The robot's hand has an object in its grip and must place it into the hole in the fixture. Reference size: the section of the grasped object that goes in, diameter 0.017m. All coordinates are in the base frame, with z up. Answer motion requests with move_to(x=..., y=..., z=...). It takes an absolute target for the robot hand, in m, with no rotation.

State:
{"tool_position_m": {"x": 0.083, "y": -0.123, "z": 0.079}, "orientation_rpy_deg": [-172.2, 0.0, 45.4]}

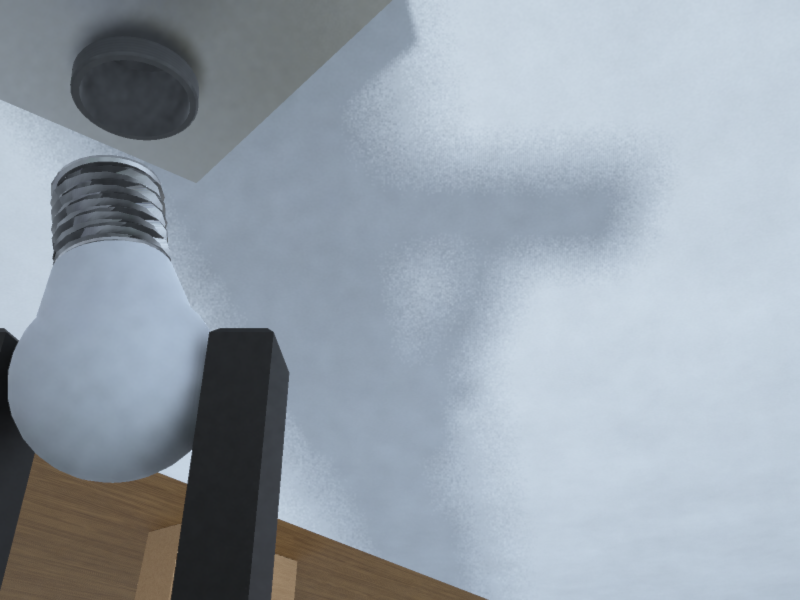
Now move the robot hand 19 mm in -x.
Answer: move_to(x=0.064, y=-0.123, z=0.079)
